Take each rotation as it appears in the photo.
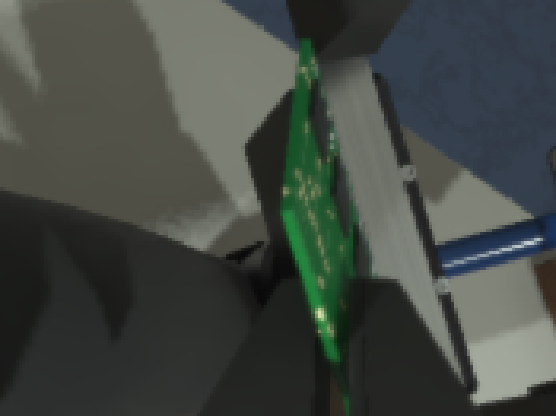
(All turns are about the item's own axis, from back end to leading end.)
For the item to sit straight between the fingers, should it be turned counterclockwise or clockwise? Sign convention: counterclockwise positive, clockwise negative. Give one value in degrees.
-14.0
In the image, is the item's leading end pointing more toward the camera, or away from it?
Away
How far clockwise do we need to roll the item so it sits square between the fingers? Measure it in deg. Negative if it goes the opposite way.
+14.0
